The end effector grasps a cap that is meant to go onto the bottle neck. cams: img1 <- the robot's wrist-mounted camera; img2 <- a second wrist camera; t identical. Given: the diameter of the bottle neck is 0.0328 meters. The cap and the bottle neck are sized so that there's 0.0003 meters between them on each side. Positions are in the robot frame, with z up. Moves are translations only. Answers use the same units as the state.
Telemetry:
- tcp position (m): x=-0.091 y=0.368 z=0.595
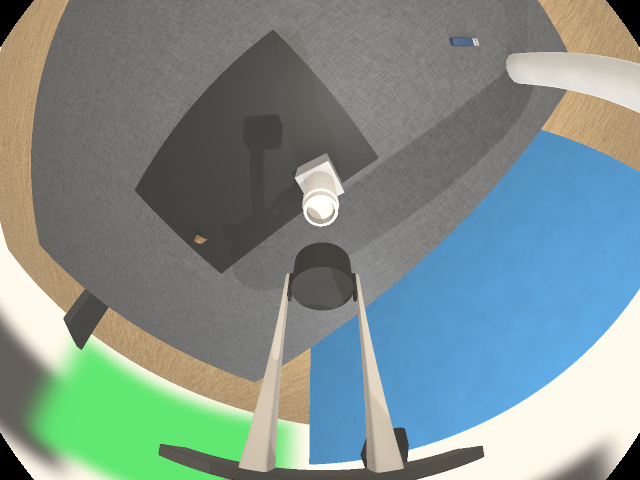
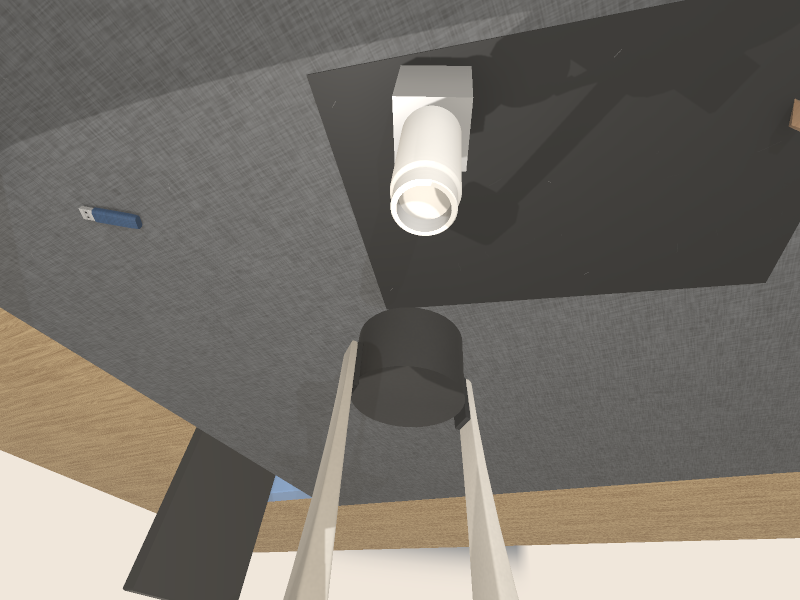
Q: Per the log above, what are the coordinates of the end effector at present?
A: x=-0.091 y=0.368 z=0.595

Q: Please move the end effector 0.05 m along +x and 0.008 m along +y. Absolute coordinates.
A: x=-0.041 y=0.376 z=0.595

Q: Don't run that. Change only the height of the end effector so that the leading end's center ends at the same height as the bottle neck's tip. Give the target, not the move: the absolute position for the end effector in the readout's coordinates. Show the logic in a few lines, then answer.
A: Now at x=-0.091 y=0.368 z=0.595
Move by x=0.000 y=0.000 z=-0.081
x: -0.091 + 0.000 = -0.091
y: 0.368 + 0.000 = 0.368
z: 0.595 - 0.081 = 0.514
=> x=-0.091 y=0.368 z=0.514
